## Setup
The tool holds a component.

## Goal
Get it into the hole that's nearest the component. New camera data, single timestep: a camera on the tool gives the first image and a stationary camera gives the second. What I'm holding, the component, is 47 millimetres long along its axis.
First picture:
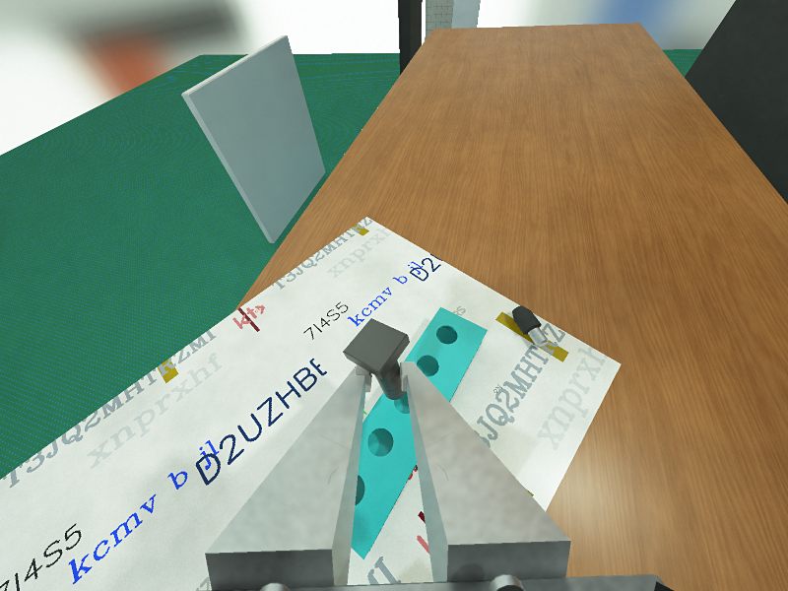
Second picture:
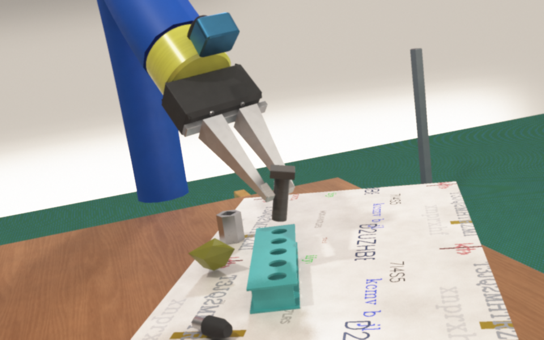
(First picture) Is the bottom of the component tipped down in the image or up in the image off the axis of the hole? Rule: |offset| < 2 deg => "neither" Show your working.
Bottom at (394, 388)
30 mm back along its center line: (383, 362)
If it were straight, that would be at (391, 369)
The difference has a component of 8.5 px up in the image
At about 1.96 px/mm, that's 8.5 / 1.96 = 4.3 mm
Its rear end leans asin(4.3 / 30) = 8° that way, so its bottom points down in the image
So: down

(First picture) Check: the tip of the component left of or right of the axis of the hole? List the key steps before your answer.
Bottom at (394, 388), hole at (405, 401)
Gap along the axis ≈ 29.0 mm
Pushed straight in, it lands at (397, 401)
Its miss has a component of 8.5 px left
Scale that way ≈ 1.51 px/mm
Offset = 8.5 / 1.51 = 5.6 mm
So: left

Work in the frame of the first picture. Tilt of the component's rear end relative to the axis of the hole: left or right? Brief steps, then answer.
Bottom at (394, 388)
30 mm back along its center line: (383, 362)
If it were straight, that would be at (391, 369)
The difference has a component of 8.2 px left
At about 2.04 px/mm, that's 8.2 / 2.04 = 4.0 mm
Its rear end leans asin(4.0 / 30) = 8° that way, so its bottom points right
So: left

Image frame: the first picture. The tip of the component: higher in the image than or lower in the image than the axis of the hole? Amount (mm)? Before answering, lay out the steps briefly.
Bottom at (394, 388), hole at (405, 401)
Gap along the axis ≈ 29.0 mm
Pushed straight in, it lands at (397, 401)
Its miss has a component of 0.0 px down in the image
Scale that way ≈ 1.56 px/mm
Offset = 0.0 / 1.56 = 0.0 mm
So: 0.0 mm

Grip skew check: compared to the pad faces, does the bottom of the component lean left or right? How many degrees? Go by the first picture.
12 deg right
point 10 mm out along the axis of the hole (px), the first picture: (405, 397)
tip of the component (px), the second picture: (279, 219)
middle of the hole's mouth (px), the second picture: (278, 251)
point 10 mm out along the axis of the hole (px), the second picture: (276, 241)
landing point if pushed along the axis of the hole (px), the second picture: (283, 249)

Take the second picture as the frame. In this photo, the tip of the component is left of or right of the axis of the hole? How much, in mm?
4.8 mm right

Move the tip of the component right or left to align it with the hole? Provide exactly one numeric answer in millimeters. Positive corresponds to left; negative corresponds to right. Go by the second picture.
4.8
